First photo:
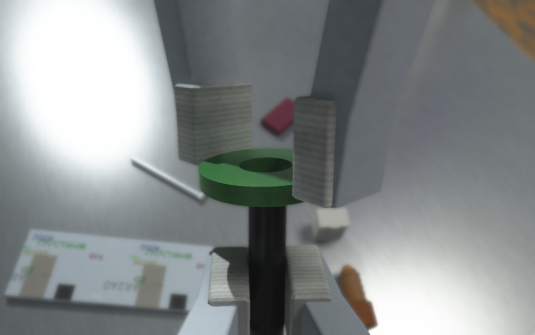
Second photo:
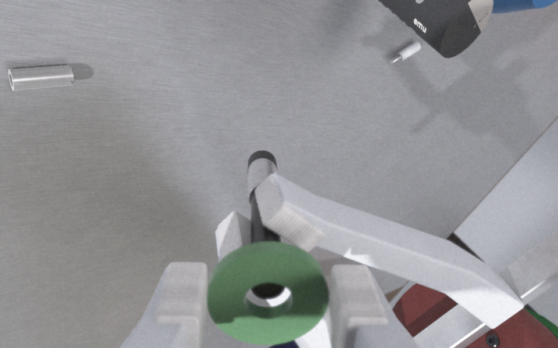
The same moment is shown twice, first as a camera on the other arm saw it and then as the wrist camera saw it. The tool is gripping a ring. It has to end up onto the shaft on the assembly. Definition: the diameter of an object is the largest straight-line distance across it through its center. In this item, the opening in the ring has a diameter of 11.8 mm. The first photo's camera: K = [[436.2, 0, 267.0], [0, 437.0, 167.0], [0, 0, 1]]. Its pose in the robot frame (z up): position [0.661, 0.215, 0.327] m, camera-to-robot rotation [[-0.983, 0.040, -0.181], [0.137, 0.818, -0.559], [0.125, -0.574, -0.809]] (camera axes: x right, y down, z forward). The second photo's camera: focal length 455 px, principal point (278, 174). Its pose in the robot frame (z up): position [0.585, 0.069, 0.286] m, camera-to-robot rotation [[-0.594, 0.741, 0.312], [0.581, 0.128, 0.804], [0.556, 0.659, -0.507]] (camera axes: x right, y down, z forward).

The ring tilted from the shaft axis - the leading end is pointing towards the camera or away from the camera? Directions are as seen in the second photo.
Towards
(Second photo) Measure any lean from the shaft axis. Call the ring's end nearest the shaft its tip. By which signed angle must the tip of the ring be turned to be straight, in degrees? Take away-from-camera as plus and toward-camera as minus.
+2°
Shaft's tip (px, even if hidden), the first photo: (267, 185)
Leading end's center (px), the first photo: (266, 182)
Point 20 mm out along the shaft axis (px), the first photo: (268, 96)
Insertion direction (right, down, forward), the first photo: [-0.01, 0.97, 0.26]
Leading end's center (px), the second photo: (267, 289)
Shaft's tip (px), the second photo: (268, 285)
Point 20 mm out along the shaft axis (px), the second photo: (271, 346)
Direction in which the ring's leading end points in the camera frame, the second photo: [-0.05, -0.46, 0.89]
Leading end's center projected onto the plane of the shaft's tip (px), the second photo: (267, 287)
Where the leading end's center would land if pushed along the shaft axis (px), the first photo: (266, 186)
